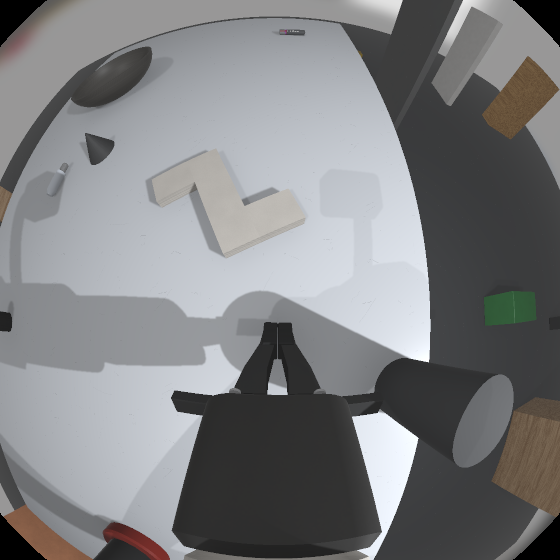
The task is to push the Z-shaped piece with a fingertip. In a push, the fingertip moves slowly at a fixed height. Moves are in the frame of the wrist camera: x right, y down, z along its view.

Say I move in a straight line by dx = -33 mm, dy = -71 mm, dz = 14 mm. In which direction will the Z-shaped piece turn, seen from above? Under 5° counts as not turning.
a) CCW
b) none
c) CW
b

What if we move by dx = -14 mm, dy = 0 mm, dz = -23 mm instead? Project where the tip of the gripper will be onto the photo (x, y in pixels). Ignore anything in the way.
(253, 338)

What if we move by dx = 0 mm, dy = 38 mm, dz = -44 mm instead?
(277, 413)
